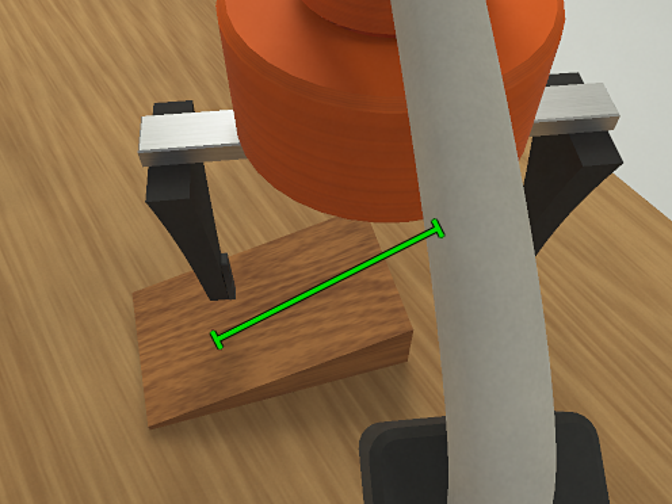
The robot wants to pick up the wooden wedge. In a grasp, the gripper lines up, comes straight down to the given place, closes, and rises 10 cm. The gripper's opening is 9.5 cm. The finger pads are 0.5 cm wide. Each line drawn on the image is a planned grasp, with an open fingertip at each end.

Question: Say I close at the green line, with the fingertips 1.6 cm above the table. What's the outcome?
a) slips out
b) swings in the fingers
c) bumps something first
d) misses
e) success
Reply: a
